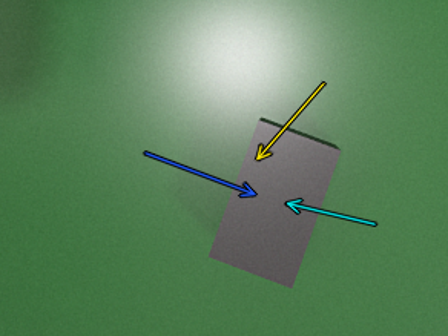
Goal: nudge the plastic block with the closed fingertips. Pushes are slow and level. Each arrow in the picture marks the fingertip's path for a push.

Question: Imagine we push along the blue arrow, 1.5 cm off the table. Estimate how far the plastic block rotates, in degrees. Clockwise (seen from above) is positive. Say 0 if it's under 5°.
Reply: 0
